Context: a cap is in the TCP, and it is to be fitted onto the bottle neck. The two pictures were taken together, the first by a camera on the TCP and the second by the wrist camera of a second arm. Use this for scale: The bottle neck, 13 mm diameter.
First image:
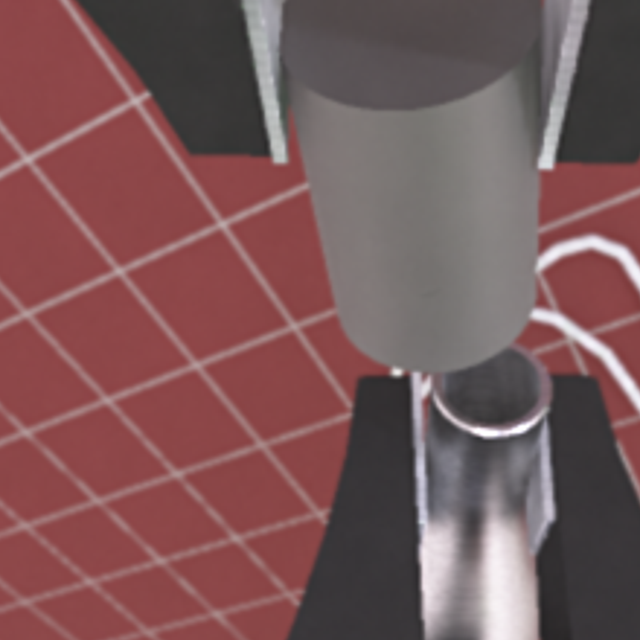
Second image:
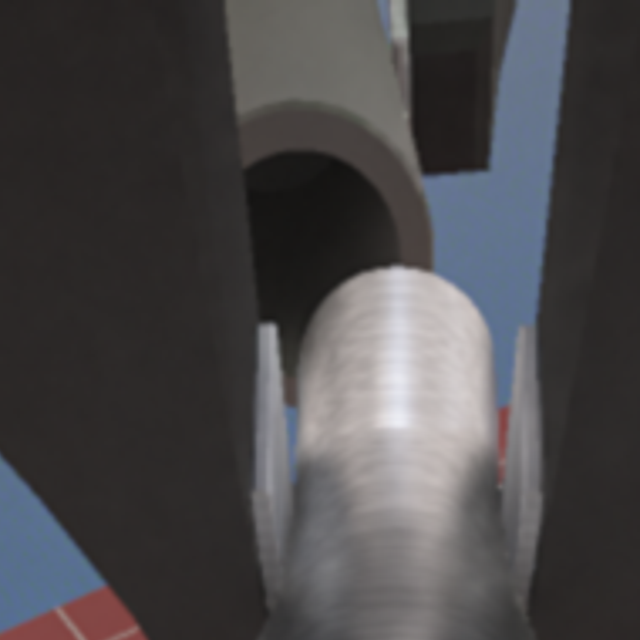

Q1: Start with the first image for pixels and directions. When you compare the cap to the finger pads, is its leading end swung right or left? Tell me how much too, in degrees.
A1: Right, 6.1°
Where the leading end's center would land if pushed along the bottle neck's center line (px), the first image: (427, 376)
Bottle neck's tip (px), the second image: (397, 374)
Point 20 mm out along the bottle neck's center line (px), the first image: (519, 238)
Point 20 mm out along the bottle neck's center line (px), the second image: (397, 185)
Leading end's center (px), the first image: (436, 294)
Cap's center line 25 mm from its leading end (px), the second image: (264, 70)
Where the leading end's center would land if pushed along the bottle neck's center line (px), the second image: (296, 388)
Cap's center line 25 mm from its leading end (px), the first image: (411, 49)

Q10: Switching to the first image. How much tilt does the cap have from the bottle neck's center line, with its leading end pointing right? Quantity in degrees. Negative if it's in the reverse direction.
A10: 8.3

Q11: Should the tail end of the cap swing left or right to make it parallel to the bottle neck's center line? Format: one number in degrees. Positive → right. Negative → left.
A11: 8.3
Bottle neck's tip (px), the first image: (491, 383)
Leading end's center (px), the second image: (301, 272)

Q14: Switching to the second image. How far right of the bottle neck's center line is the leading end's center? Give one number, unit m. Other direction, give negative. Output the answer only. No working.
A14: -0.007

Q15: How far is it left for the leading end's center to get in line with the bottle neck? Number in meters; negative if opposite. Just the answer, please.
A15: -0.007
